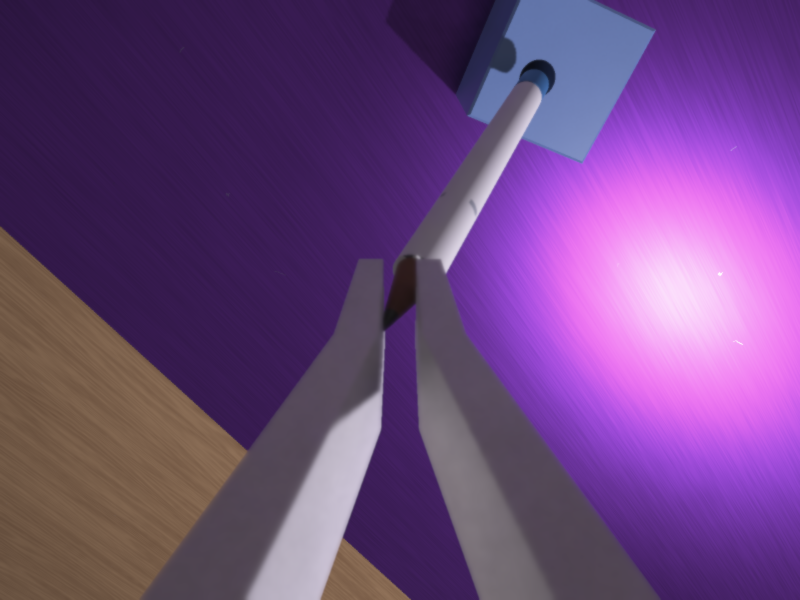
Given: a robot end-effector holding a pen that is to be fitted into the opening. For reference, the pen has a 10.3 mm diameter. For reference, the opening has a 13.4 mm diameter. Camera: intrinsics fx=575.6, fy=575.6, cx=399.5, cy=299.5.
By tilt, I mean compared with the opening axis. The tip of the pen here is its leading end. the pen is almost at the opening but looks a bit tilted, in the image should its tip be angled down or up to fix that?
its tip should be angled down.
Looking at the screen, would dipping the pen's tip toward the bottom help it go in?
Yes
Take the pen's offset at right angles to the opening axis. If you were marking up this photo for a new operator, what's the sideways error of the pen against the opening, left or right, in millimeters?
Left, 4 mm
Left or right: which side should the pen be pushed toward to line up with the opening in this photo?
right
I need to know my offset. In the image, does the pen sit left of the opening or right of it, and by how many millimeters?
Left of it, 4 mm
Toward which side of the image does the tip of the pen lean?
Right
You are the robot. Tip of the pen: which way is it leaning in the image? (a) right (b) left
a
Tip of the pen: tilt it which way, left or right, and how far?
22° to the left
